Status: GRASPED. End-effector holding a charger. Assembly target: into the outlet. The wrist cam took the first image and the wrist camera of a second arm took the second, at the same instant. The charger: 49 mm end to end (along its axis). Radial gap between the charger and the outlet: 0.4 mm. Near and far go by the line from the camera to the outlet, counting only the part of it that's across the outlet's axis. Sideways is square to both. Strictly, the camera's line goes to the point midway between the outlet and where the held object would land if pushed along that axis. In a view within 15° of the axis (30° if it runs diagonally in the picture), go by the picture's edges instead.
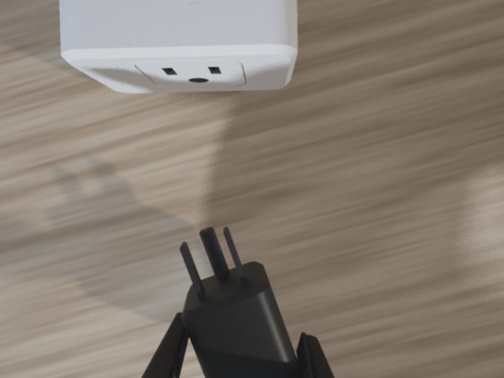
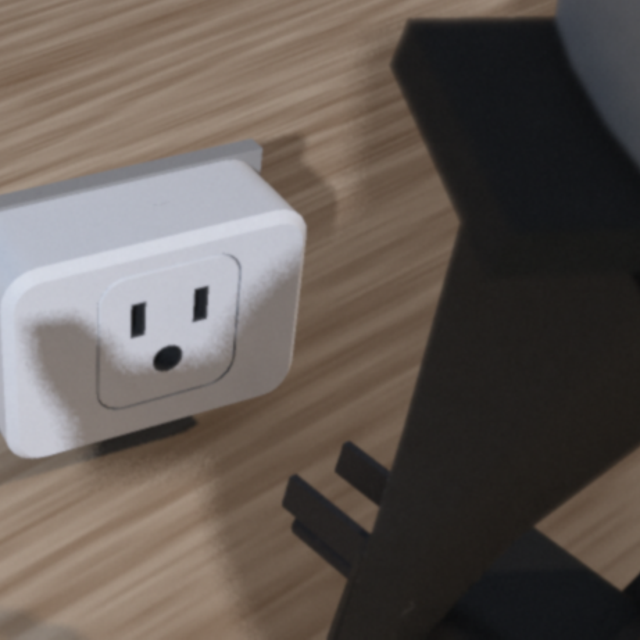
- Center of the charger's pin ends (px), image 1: (204, 232)
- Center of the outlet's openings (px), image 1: (195, 75)
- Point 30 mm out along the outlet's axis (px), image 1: (197, 178)
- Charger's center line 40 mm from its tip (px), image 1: (250, 354)
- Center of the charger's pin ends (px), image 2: (307, 494)
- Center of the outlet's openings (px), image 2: (168, 333)
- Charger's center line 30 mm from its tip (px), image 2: (465, 623)
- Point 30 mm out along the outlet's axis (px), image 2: (246, 436)
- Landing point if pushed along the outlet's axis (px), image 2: (178, 327)
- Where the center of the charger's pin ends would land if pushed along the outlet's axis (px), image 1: (201, 74)

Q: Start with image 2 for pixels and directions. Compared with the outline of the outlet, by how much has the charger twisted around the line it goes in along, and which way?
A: Clockwise, 5.1°.

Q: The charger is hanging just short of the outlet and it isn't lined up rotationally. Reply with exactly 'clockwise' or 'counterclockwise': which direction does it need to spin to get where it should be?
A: counterclockwise

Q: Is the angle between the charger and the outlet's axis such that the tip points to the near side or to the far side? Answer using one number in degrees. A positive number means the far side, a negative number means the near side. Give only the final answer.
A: -14.2

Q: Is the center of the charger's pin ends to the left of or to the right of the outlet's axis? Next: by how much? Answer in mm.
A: Right, 2.2 mm

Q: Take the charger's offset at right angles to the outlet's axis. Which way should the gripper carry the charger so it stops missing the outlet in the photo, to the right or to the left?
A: It should carry it to the left.
